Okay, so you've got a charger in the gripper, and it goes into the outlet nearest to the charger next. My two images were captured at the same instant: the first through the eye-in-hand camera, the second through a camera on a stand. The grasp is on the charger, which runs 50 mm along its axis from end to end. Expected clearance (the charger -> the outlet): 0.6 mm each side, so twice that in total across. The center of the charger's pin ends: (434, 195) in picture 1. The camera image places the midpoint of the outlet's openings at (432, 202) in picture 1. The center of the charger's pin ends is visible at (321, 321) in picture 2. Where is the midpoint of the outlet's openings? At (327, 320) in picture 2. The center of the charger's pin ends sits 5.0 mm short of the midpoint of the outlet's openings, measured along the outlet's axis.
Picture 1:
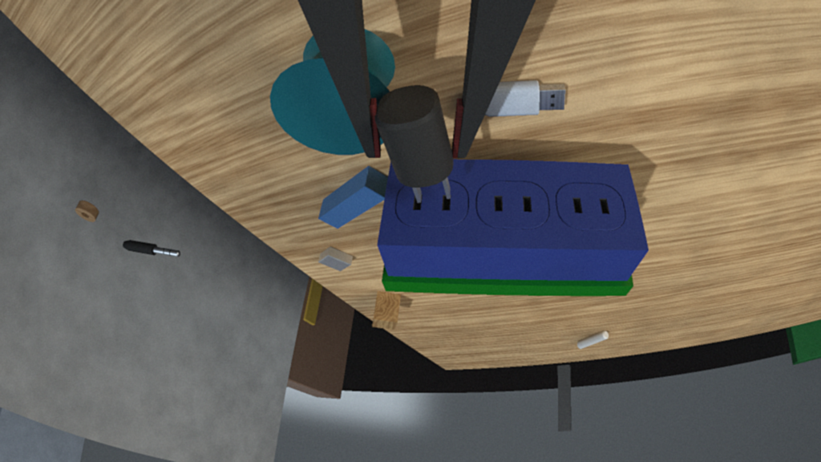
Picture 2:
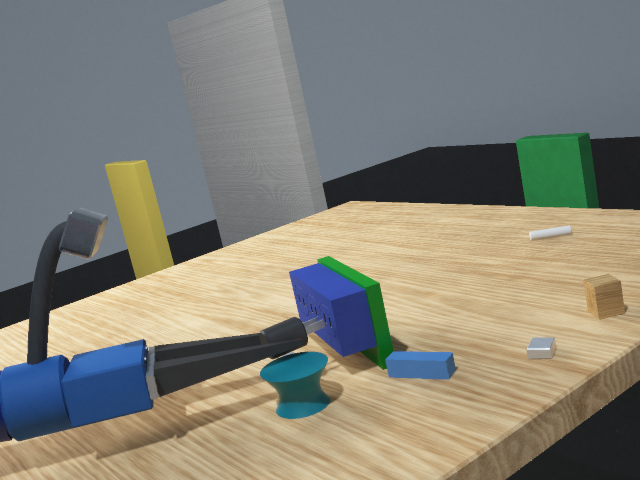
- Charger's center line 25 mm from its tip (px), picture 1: (421, 154)
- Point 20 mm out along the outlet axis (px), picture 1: (428, 173)
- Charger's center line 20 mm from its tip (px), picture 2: (299, 331)
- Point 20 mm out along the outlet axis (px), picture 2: (304, 327)
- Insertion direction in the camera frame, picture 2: [0.92, -0.27, 0.27]
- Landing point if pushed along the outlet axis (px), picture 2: (326, 320)
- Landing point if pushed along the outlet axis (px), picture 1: (434, 202)

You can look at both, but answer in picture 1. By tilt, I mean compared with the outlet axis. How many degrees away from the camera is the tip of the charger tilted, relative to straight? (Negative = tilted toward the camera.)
-4°

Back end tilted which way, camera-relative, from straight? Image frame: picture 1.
Away from the camera.

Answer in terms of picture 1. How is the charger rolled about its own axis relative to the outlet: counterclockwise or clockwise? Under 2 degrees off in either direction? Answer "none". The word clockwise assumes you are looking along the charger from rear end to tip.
Counterclockwise

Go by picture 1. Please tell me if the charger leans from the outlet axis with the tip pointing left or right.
Right
